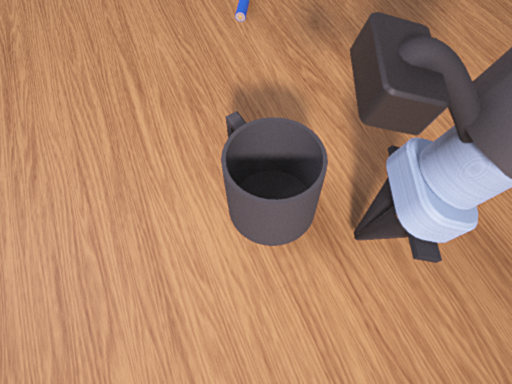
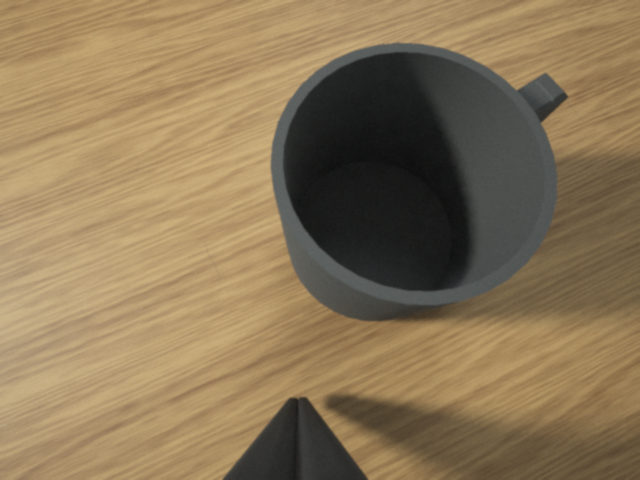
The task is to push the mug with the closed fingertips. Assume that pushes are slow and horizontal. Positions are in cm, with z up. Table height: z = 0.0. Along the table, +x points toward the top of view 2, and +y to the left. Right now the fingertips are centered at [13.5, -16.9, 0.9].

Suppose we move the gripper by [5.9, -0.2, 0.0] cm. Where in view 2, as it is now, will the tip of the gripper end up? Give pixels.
[305, 260]

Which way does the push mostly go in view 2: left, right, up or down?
up

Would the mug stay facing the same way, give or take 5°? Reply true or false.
false

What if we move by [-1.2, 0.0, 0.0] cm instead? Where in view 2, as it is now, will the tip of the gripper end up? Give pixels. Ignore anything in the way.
[298, 436]

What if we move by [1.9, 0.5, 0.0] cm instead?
[287, 353]
